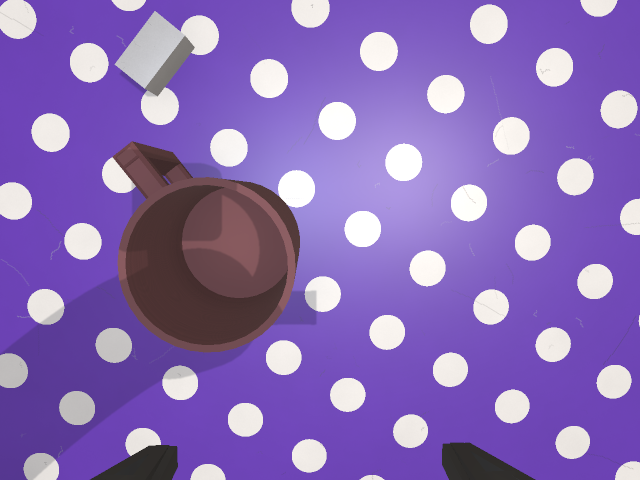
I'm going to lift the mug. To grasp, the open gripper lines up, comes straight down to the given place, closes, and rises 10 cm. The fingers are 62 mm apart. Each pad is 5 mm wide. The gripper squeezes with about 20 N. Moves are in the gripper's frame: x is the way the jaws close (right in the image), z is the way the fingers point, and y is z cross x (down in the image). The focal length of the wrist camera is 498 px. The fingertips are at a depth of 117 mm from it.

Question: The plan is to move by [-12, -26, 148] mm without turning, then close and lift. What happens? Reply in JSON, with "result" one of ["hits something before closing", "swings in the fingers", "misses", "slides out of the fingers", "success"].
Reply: {"result": "success"}
